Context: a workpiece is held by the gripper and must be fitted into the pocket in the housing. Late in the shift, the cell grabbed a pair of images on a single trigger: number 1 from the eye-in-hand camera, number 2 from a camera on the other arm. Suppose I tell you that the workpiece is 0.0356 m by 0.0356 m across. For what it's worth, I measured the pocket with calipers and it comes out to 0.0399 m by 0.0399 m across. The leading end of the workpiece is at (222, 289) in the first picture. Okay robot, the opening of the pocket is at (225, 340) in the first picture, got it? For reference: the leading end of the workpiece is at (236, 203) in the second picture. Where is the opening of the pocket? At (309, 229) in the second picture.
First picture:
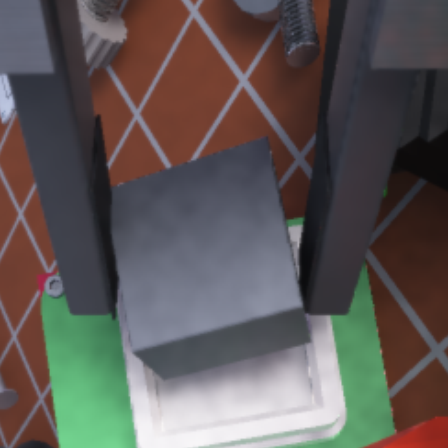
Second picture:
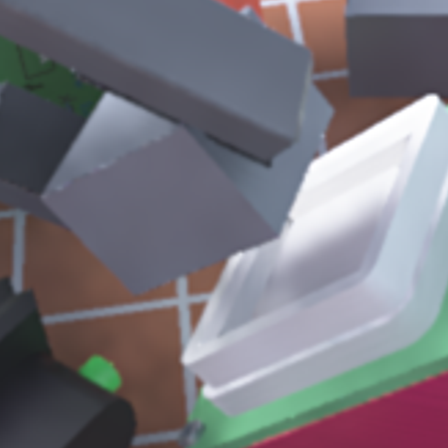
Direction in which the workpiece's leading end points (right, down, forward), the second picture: [0.60, 0.68, 0.43]

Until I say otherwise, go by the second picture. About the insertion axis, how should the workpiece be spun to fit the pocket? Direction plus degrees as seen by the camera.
CW 2°

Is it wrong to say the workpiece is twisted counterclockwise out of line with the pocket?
No

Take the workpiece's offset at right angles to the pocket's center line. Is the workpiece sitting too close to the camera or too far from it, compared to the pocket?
Too close

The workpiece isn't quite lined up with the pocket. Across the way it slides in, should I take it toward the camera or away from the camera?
away

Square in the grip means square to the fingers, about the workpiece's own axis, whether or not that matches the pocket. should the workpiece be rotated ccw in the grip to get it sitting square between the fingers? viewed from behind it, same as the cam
no

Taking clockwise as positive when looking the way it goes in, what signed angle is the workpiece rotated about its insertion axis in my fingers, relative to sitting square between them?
-12°
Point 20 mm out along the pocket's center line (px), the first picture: (218, 313)
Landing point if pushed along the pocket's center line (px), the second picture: (292, 257)
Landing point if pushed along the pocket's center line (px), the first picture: (226, 312)

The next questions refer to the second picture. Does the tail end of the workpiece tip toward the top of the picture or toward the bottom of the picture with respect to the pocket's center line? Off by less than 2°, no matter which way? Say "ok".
Up

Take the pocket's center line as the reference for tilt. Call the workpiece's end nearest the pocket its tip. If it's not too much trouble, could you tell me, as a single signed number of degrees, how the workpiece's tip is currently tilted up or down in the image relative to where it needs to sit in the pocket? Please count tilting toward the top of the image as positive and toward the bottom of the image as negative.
-5°

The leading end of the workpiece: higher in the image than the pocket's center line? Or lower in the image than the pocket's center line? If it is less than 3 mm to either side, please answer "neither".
Lower

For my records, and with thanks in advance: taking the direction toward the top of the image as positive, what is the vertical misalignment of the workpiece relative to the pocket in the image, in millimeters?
-6.0 mm
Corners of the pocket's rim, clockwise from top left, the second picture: (272, 199), (410, 122), (354, 266), (207, 336)
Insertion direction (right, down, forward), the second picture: [0.68, 0.64, 0.36]
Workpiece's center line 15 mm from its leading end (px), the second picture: (184, 145)

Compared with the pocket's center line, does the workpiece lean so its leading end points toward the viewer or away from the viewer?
Away
